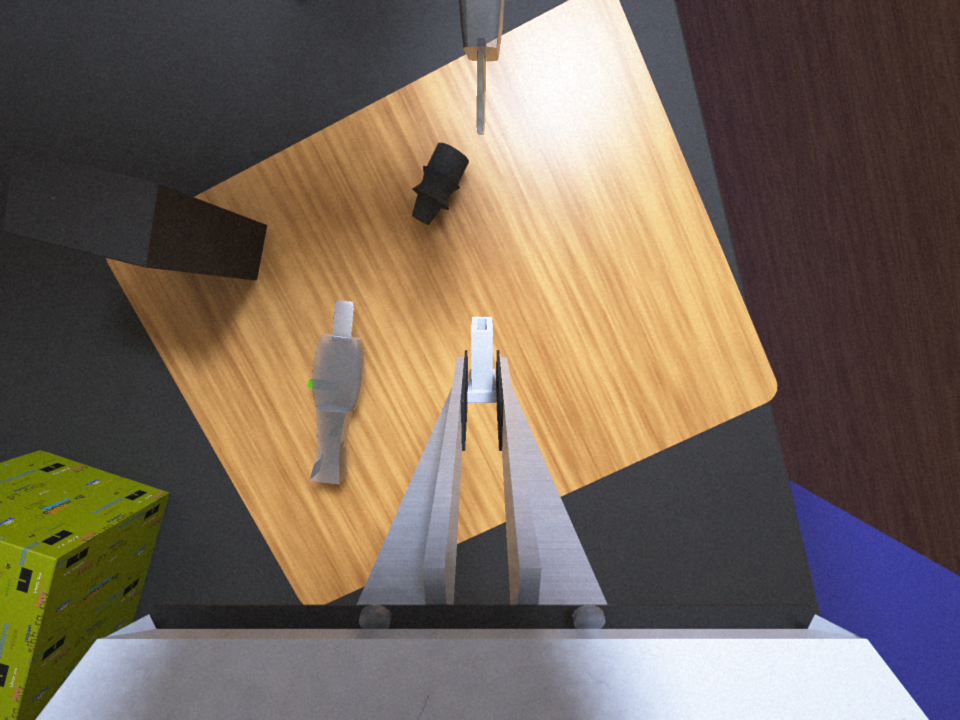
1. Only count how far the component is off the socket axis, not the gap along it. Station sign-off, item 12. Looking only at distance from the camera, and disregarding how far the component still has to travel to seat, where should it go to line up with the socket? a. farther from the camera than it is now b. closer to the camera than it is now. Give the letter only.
b

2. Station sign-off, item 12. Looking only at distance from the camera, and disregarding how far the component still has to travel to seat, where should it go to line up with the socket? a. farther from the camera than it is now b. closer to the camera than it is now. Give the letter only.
b

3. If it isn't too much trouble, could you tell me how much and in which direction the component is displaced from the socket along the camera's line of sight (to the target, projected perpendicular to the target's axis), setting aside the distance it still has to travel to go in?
5.1 mm away from the camera
